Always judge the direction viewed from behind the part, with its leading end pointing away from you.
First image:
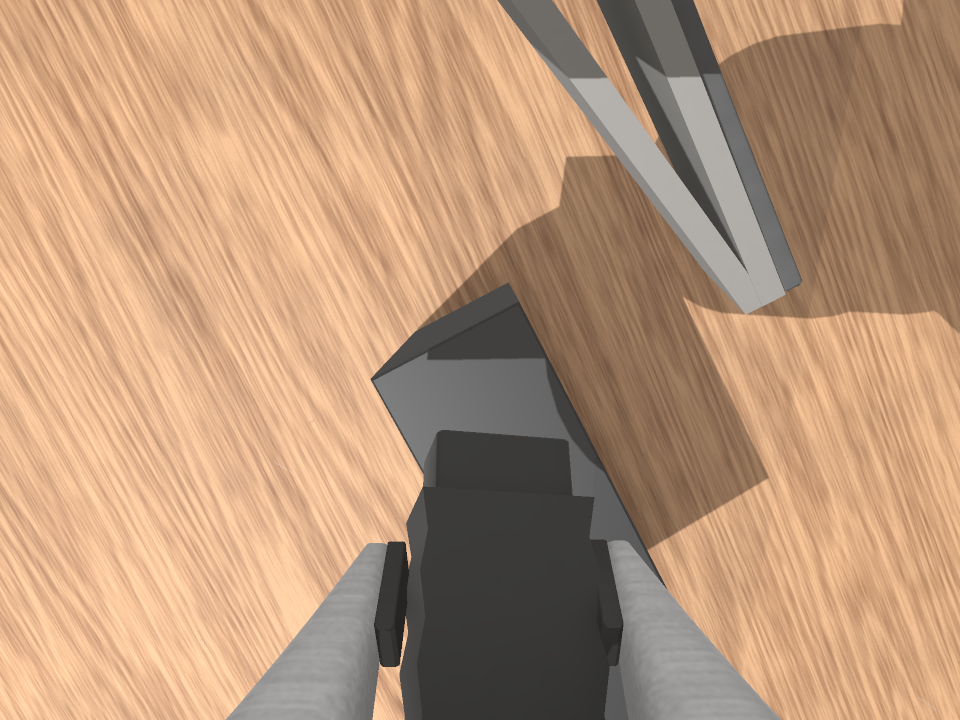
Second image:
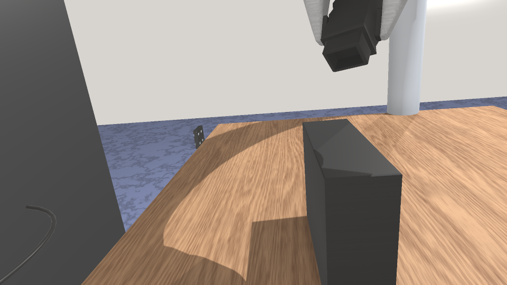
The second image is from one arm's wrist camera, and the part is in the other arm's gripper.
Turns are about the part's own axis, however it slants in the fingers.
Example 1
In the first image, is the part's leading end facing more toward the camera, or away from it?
Away

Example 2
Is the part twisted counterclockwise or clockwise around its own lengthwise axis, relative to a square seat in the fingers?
Clockwise

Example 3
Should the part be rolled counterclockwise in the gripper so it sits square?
Yes
